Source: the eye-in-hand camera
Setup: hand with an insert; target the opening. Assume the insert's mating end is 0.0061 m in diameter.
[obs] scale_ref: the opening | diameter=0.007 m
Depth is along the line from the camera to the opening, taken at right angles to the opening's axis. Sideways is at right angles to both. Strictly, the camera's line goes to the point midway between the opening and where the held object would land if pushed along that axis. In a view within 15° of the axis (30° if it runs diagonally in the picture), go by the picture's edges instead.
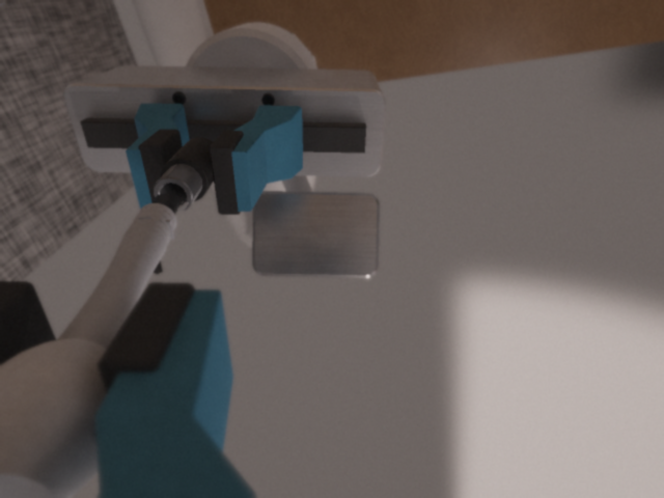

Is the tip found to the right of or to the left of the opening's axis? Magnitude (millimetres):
0 mm
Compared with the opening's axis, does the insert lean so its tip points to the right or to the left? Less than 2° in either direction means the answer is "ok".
Left
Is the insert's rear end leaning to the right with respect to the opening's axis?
Yes
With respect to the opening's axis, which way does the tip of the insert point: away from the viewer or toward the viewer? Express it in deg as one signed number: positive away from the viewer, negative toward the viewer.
5
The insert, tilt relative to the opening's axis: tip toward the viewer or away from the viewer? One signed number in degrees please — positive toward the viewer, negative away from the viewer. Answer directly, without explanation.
-5
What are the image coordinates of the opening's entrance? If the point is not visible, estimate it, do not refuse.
(172, 195)
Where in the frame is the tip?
(166, 204)
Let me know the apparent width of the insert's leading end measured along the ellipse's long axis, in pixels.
26 px
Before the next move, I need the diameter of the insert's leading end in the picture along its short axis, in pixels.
21 px
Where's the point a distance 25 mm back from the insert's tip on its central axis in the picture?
(137, 257)
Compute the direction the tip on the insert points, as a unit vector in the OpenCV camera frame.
[-0.10, -0.52, 0.85]
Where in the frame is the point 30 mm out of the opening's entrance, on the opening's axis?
(123, 257)
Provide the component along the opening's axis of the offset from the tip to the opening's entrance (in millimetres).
5 mm
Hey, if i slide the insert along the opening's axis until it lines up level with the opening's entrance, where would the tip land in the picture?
(172, 195)
